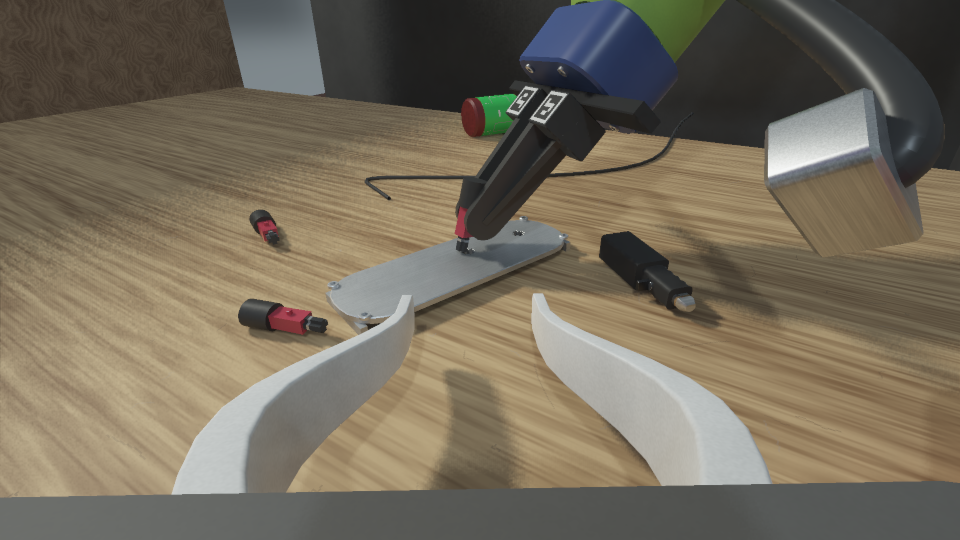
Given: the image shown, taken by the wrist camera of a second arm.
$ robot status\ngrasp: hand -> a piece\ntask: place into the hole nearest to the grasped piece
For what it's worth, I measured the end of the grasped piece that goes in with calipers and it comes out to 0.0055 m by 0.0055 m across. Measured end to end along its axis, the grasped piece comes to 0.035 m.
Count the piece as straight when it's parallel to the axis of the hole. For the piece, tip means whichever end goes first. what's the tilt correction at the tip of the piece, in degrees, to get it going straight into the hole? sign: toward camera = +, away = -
-8°

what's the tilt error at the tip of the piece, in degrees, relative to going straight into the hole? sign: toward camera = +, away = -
+8°

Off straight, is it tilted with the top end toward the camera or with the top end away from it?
Top away

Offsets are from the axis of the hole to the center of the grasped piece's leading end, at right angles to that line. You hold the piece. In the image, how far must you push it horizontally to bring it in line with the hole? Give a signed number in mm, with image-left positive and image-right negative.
-3.7 mm

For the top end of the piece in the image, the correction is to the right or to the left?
left

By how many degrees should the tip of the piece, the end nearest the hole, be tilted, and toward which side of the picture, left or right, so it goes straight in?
13° to the right

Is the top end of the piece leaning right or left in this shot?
Right.
